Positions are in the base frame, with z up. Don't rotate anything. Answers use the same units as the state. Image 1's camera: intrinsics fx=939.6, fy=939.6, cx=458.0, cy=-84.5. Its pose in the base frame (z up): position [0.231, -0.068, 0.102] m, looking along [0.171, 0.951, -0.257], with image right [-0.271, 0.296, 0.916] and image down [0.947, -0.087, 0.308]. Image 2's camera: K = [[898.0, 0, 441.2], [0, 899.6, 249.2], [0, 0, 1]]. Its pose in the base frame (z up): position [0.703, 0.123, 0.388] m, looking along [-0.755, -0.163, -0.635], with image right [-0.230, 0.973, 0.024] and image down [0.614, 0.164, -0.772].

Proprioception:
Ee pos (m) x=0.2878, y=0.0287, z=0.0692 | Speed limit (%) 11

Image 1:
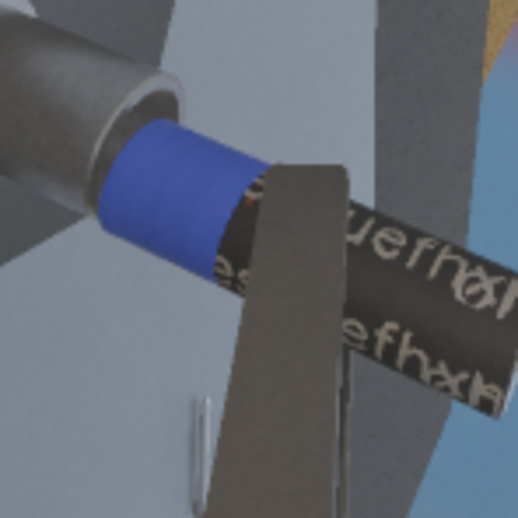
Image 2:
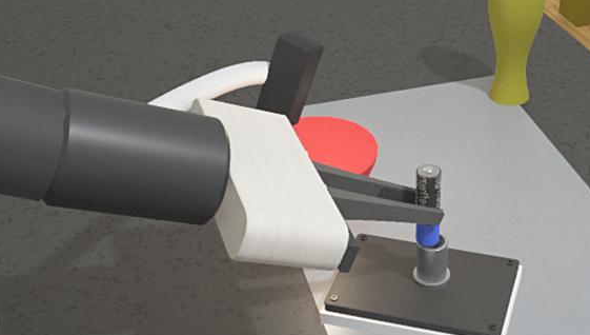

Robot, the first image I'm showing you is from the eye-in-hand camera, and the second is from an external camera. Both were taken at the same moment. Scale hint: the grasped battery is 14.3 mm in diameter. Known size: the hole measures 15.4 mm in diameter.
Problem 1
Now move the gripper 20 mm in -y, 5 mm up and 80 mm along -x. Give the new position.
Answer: x=0.2078, y=0.0087, z=0.0742
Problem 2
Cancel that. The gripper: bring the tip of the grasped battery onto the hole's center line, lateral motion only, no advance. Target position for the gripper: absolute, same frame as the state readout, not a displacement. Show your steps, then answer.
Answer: Now at x=0.2878, y=0.0287, z=0.0692
Move by x=-0.0017, y=0.0028, z=0.0000
x: 0.2878 - 0.0017 = 0.2861
y: 0.0287 + 0.0028 = 0.0315
z: 0.0692 + 0.0000 = 0.0692
Final answer: x=0.2861, y=0.0315, z=0.0692
